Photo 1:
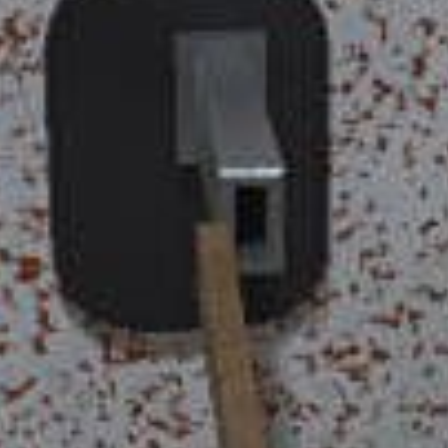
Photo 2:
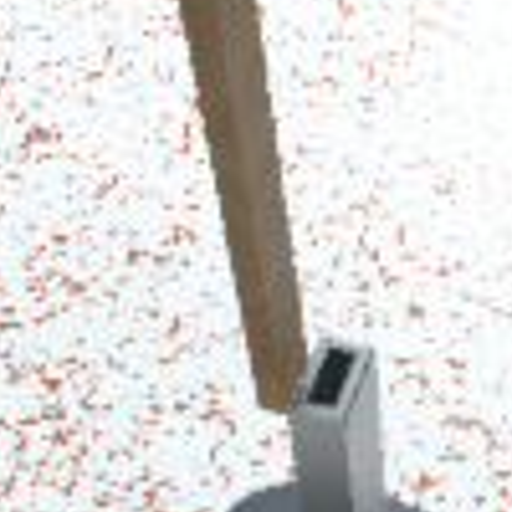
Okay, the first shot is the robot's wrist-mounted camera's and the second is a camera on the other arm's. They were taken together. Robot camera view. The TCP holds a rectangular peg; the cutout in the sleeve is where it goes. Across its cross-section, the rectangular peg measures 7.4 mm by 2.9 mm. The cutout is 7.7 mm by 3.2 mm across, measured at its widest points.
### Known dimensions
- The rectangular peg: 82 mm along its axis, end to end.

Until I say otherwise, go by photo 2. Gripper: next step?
Move the rectangular peg 4.9 mm right and 1.3 mm to the far side. Then guide it straight in.
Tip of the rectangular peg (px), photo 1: [212, 260]
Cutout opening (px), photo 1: [252, 223]
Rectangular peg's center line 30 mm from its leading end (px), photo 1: [234, 404]
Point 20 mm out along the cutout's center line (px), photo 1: [272, 305]
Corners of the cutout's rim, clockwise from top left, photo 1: [235, 186], [268, 185], [269, 260], [236, 261]
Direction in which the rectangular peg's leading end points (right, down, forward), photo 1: [-0.02, -0.31, 0.95]
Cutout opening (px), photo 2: [331, 377]
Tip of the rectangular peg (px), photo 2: [284, 384]
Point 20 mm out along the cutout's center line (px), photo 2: [317, 237]
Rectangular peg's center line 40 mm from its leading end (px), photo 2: [231, 73]
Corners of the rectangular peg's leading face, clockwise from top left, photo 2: [282, 353], [309, 359], [285, 415], [258, 409]
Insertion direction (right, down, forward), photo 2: [-0.02, 0.53, 0.85]
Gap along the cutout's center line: 1.2 mm
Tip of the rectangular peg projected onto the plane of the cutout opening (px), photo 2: [285, 392]
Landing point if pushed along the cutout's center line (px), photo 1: [211, 255]
